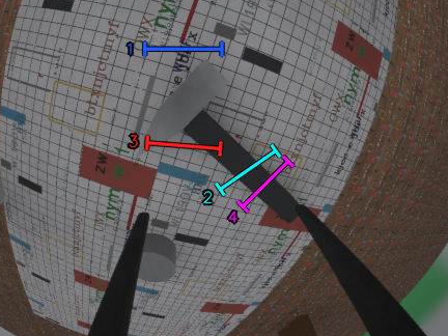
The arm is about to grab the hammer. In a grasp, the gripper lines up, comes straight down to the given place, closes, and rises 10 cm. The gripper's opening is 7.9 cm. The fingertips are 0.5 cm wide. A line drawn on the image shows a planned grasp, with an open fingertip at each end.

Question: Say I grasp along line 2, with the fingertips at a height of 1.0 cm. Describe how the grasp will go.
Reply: It swings in the fingers, since they grip too far from its center of mass.
